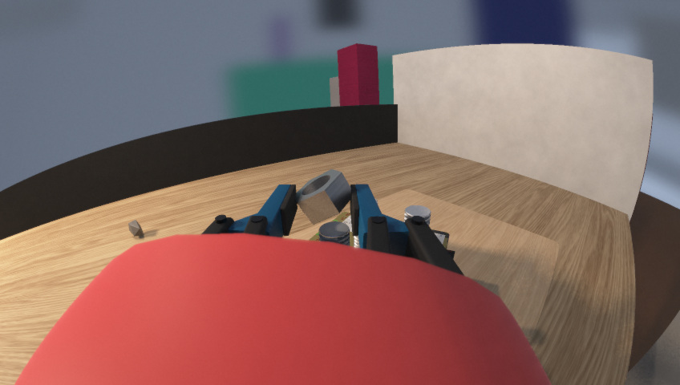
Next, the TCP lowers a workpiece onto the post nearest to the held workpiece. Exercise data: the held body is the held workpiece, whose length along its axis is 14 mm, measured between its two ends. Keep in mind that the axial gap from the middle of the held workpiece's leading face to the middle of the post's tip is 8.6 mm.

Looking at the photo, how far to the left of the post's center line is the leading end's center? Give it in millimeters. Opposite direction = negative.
1.4
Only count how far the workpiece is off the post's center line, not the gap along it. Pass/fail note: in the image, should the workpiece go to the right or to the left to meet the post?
To the right
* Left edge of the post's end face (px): (319,229)
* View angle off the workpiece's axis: 68°
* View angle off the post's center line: 60°
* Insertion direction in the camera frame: [0.05, 0.93, 0.37]
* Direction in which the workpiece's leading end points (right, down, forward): [0.49, 0.80, 0.35]
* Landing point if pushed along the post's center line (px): (330,220)
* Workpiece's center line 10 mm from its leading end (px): (319,190)
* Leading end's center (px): (329,206)
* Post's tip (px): (333,228)
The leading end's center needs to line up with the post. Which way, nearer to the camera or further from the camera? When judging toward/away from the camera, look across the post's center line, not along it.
Nearer
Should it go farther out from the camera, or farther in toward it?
Farther in toward the camera, 8.5 mm.
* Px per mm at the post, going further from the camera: 1.0
